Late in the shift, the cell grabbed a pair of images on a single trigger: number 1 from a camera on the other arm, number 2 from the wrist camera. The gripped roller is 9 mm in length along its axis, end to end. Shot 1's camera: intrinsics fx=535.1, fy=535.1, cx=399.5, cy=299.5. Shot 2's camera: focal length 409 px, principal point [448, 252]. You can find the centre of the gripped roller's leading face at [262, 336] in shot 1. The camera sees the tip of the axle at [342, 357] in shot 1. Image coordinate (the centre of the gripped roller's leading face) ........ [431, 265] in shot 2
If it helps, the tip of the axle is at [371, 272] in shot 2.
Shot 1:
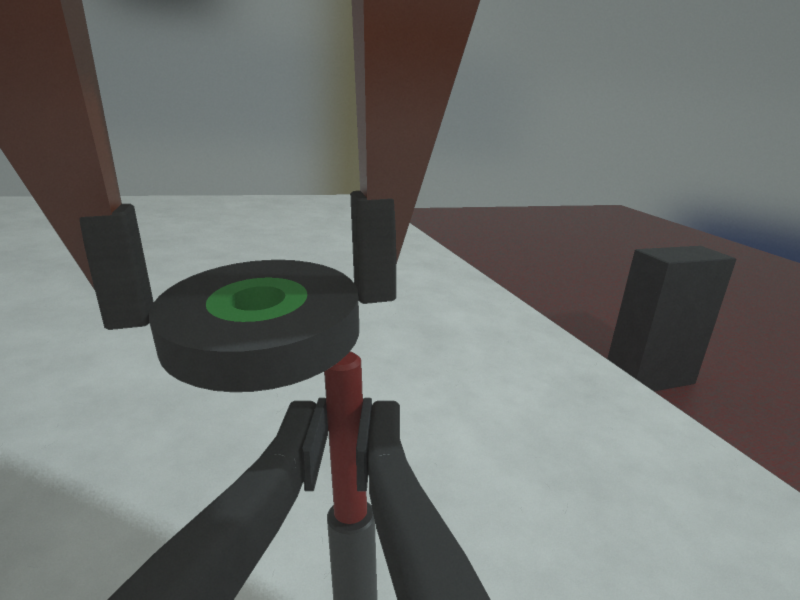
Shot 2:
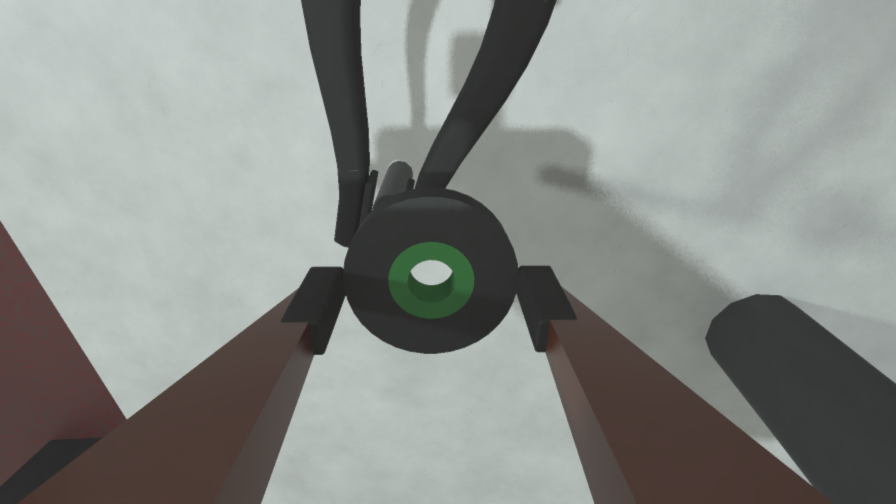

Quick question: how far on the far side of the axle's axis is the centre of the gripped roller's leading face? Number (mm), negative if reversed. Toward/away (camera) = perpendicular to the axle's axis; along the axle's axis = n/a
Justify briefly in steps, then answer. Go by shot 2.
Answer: Shot 2: leading end at [431, 265], axle at [371, 272]
Shot 1: leading end at [262, 336], axle at [342, 357]
Let g be the gap along the axis, d the offset away from shot 2's camera, and s the offset to the right in shot 2
s ≈ 16.1 mm
In shot 2 it looks -5.8 mm out along the axis: 0.51 g + 0.85 d - 0.11 s = -5.8
In shot 1 it looks 5.8 mm out along the axis: 0.87 g + 0.49 d + 0.03 s = 5.8
Solving: g = 13.3 mm, d = -12.7 mm
So: -12.7
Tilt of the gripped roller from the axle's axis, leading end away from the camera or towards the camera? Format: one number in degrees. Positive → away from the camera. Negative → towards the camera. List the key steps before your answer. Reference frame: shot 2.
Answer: If it were straight, the gripped roller would be seen about 28° from end-on
It's seen about 25° from end-on
Its rear end leans 28 - 25 = 3° towards the camera, so its leading end points away from the camera
So: 3
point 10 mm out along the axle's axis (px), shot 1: [340, 321]
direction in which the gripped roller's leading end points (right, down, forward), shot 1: [0.00, 0.89, 0.45]
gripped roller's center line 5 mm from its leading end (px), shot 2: [431, 273]
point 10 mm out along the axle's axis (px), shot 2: [366, 290]
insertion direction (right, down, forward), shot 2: [-0.03, -0.45, 0.89]
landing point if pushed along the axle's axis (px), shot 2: [432, 244]
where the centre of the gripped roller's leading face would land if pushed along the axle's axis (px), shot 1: [268, 386]
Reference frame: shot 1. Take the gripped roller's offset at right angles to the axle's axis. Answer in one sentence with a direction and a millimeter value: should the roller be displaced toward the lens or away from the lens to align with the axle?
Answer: It should be displaced 9.9 mm away from the lens.
